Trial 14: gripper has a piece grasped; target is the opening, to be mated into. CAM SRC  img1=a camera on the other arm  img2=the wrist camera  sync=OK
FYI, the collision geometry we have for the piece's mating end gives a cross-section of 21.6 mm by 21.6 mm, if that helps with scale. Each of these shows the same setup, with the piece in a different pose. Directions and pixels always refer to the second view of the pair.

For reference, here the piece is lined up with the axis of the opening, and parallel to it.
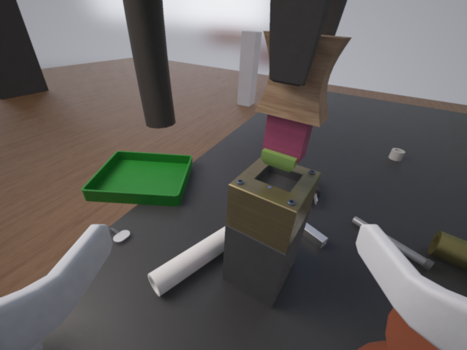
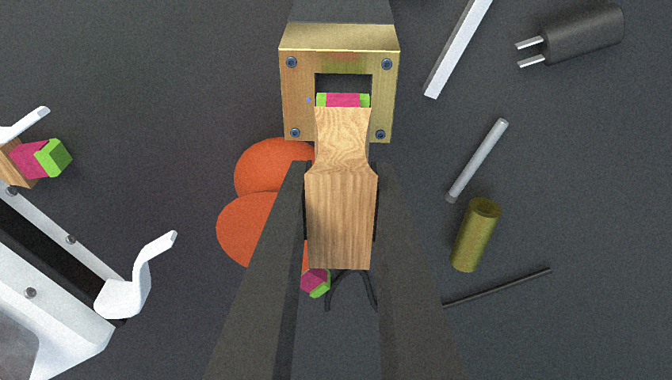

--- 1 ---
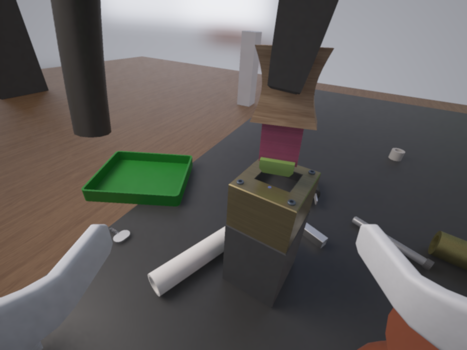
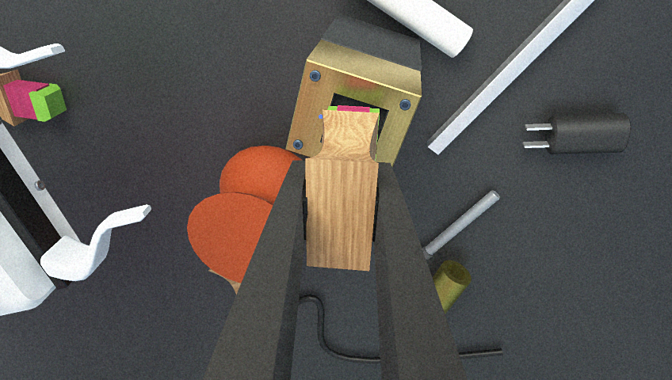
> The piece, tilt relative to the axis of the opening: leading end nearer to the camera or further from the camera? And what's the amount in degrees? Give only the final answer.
Further, 3°

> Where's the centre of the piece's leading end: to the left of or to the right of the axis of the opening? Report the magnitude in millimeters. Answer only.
Right, 0.1 mm
